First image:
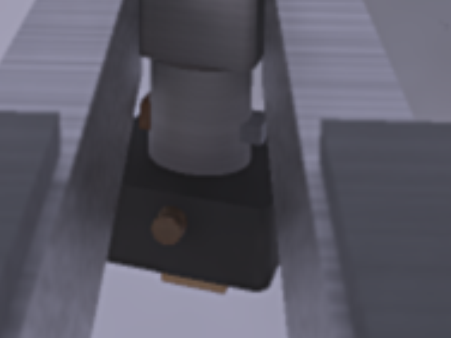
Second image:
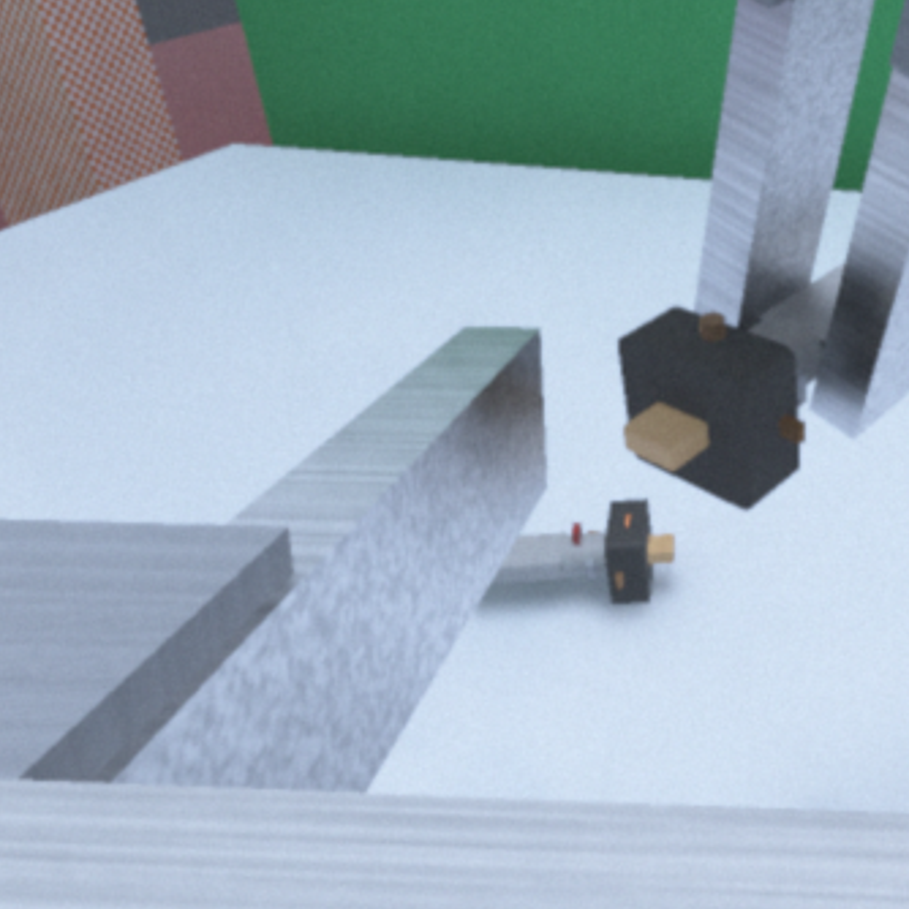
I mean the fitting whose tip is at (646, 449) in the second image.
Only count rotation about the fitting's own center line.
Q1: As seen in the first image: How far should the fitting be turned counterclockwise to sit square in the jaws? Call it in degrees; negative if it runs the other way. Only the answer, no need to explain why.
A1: 16
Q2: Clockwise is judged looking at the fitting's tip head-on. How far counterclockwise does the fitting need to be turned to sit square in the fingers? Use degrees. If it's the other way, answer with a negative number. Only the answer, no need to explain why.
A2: -16
